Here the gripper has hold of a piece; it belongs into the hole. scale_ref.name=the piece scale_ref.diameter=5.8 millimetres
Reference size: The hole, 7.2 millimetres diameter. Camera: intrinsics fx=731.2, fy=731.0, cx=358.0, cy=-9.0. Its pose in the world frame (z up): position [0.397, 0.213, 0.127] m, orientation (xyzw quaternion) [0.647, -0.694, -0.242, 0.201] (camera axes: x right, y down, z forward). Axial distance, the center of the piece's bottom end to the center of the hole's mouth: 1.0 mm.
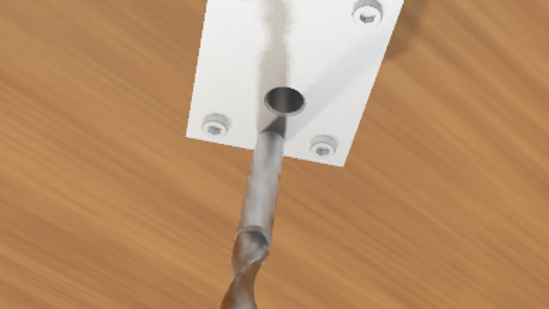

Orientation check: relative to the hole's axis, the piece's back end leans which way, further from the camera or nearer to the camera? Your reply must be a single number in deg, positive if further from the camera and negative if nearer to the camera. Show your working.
If it were straight, the piece would be seen about 49° from end-on
It's seen about 28° from end-on
Its back end leans 49 - 28 = 21° nearer to the camera, so its leading end points further from the camera
=> -21
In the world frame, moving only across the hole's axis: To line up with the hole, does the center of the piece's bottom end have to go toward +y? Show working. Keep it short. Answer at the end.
Move to the right ≈ 1.5 mm, along [-0.26, -0.97, 0.00]
Move further from the camera ≈ -11.2 mm, along [-0.97, 0.26, 0.00]
y: 1.5 × -0.97 + -11.2 × 0.26 = -4.4 mm
=> no
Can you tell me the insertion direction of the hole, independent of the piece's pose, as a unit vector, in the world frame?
[0.00, 0.00, -1.00]
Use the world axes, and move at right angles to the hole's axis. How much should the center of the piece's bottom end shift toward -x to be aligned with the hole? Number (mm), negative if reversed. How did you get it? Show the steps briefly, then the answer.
Move to the right ≈ 1.5 mm, along [-0.26, -0.97, 0.00]
Move further from the camera ≈ -11.2 mm, along [-0.97, 0.26, 0.00]
x: 1.5 × -0.26 + -11.2 × -0.97 = 10.5 mm
=> -10.5
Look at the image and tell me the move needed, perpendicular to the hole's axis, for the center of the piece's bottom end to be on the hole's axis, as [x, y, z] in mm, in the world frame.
[10.5, -4.3, 0.0]
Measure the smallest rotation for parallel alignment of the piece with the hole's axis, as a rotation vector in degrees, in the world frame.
[-6, -21, 0]
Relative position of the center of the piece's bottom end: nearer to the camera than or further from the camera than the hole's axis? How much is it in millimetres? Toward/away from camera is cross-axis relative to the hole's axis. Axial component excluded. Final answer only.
11.2 mm further
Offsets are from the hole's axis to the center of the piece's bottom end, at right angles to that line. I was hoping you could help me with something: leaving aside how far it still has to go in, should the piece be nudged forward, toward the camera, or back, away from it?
forward
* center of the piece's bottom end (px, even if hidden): (270,142)
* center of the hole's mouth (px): (284,101)
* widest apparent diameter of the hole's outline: 37 px
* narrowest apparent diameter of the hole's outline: 26 px
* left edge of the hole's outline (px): (266,99)
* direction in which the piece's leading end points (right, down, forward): [-0.03, -0.27, 0.96]
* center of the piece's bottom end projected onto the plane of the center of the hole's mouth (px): (271,139)
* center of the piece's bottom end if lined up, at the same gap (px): (284,105)
